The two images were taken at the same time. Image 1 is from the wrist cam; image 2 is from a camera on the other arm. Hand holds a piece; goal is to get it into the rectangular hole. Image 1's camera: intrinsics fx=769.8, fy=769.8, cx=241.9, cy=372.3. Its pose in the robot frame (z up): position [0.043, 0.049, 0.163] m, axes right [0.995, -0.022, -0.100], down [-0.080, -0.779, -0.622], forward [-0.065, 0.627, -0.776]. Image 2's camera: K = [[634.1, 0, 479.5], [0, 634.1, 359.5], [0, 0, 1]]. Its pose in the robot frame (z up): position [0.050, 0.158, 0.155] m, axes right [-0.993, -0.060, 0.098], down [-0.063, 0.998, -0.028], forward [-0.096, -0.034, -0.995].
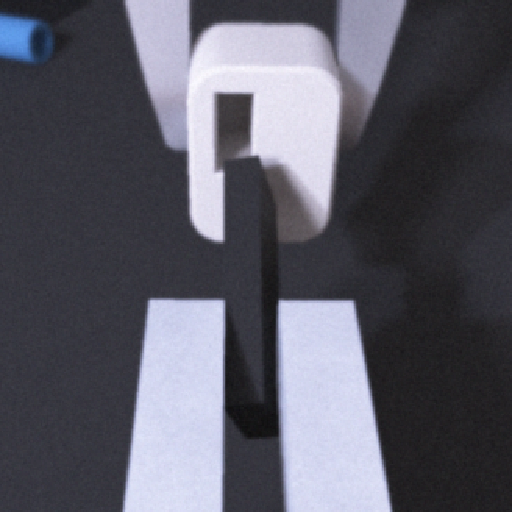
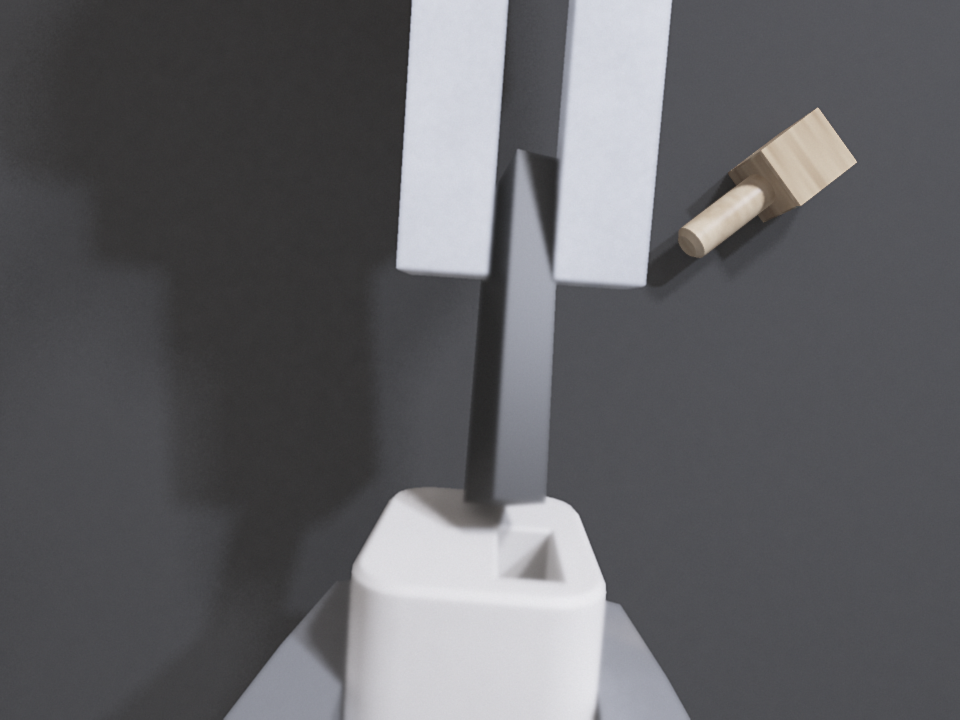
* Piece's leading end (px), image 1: (251, 184)
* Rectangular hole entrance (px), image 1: (234, 136)
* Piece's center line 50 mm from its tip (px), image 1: (254, 415)
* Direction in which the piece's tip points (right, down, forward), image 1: [0.00, -0.90, 0.43]
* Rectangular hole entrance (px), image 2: (526, 550)
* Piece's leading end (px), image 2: (501, 502)
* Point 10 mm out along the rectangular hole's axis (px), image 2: (532, 473)
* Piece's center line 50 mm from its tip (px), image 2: (521, 188)
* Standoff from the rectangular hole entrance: 3 mm
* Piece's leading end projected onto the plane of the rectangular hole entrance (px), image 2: (499, 525)
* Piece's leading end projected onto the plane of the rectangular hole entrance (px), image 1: (251, 176)

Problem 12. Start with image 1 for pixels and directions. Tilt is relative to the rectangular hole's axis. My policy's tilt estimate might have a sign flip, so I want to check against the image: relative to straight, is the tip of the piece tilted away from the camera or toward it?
The tip is tilted toward the camera.

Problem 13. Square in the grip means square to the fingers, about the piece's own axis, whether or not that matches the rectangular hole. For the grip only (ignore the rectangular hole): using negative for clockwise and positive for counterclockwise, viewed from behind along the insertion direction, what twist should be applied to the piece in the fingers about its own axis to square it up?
-15.5°

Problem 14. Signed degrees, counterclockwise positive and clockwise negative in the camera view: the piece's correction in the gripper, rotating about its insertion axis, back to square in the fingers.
-15.5°

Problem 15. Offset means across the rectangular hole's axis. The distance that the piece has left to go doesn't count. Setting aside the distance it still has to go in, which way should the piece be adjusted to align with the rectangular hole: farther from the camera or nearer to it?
Nearer

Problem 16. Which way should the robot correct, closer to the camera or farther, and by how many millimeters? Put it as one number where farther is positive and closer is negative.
-9 mm

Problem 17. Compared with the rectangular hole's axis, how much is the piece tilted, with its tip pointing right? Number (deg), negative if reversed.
+0.6

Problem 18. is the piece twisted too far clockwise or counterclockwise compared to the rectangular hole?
counterclockwise

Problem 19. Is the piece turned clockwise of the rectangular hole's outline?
No.

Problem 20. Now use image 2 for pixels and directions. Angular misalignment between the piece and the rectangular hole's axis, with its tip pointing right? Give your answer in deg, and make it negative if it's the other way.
+1.1

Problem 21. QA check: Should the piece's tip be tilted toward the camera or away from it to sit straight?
The tip should be tilted 20.3° away from the camera.
